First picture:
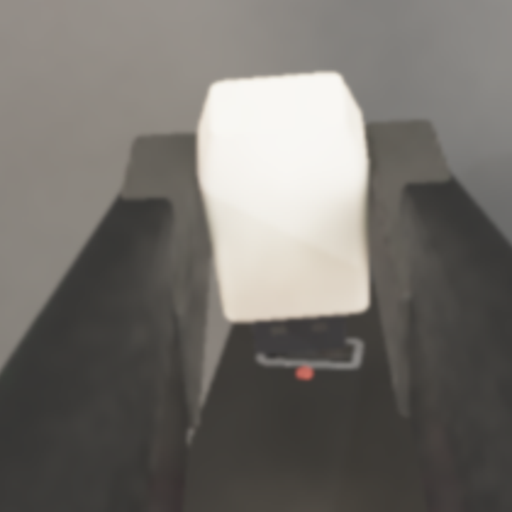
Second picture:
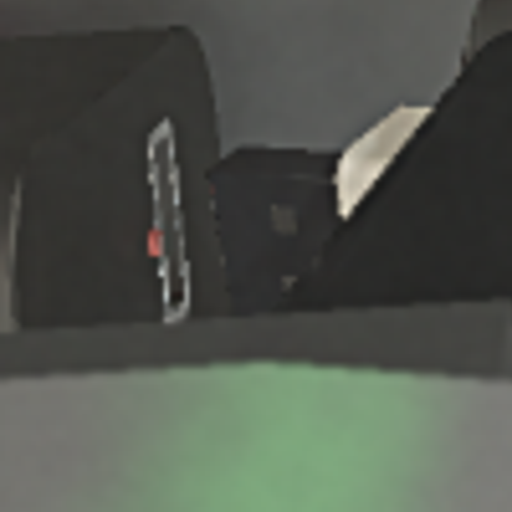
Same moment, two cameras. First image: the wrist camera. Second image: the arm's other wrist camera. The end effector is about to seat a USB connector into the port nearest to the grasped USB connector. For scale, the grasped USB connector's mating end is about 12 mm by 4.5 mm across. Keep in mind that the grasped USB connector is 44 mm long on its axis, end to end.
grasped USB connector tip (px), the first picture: x=300, y=338
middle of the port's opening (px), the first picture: x=310, y=351
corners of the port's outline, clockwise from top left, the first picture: x=269, y=339, x=355, y=343, x=352, y=364, x=263, y=359
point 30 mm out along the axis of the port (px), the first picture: x=300, y=159
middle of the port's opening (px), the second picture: x=169, y=224
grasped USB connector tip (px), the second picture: x=236, y=234
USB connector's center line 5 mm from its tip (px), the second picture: x=297, y=239
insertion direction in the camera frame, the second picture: [-1.00, 0.07, 0.02]
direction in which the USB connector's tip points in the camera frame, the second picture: [-0.93, -0.04, 0.38]
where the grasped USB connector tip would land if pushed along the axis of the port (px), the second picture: x=151, y=240
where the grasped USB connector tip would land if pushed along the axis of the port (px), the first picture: x=302, y=375
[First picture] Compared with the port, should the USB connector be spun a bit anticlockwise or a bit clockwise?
clockwise
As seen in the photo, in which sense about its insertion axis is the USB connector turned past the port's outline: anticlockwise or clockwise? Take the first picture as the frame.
anticlockwise
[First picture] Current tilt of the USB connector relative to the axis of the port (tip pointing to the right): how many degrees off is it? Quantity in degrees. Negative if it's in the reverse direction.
1
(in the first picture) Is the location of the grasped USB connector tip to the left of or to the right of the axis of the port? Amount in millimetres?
left, 1.2 mm
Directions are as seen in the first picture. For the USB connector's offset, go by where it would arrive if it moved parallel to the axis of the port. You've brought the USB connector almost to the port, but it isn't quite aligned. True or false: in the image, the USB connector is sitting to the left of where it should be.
True
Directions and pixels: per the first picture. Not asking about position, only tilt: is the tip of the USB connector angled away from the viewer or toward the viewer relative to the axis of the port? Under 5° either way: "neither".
away
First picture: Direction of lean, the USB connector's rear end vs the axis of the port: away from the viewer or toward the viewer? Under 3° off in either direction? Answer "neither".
toward
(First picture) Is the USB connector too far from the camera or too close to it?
Too close to the camera, by 5.5 mm.
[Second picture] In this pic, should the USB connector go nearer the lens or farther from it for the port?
Farther
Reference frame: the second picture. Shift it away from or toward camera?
Away
